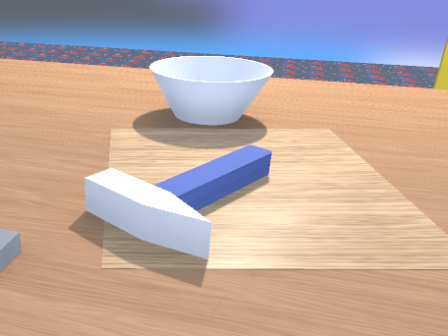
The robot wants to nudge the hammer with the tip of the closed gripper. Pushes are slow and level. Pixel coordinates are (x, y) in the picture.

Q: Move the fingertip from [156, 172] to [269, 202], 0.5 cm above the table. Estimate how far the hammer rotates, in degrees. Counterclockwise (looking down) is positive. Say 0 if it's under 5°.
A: -38

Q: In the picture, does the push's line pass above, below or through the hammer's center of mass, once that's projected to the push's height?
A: Above it

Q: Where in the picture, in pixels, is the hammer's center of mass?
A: [145, 205]
